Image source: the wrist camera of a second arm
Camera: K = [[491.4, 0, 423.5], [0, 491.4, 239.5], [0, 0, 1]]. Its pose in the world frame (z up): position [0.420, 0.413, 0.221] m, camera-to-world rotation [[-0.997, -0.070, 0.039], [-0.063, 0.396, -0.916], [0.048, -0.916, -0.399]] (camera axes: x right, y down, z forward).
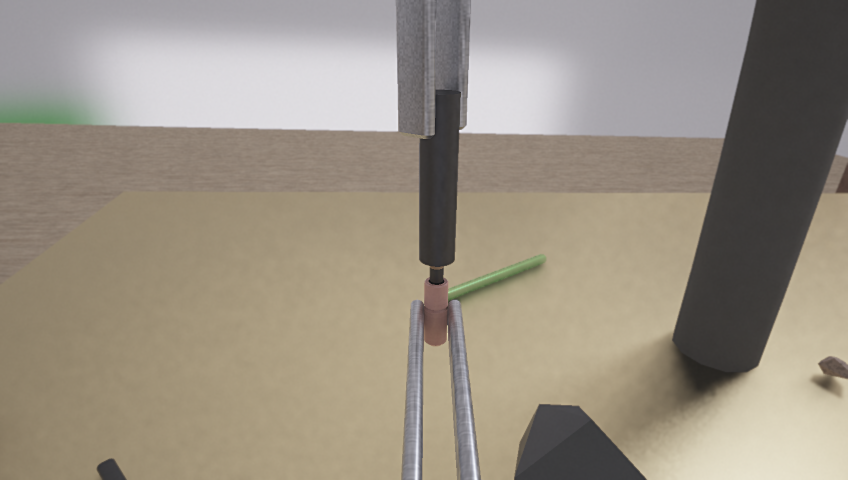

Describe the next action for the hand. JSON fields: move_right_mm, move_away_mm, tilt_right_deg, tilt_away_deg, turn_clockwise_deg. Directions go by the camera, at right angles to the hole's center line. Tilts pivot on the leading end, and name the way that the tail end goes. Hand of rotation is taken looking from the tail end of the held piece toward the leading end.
{"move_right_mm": 0.0, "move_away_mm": -0.1, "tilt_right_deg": 0, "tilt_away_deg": 0, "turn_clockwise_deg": 0}
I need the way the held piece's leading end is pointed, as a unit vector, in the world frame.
[-0.04, 0.00, -1.00]
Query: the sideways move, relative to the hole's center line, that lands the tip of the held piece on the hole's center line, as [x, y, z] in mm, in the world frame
[0.0, 0.1, 0.0]
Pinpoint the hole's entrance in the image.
[436, 281]
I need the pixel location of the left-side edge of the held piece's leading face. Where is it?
[429, 279]
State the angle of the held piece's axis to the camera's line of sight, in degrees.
61.8
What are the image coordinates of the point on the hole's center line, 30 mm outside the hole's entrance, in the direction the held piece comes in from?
[438, 194]
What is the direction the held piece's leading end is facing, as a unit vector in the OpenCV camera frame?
[-0.01, 0.92, 0.40]
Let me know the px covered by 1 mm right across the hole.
3.0
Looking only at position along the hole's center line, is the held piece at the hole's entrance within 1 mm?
yes
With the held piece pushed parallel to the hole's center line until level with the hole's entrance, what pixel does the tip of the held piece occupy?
[436, 280]
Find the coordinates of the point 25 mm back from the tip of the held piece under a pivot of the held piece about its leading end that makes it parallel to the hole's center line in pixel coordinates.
[437, 208]
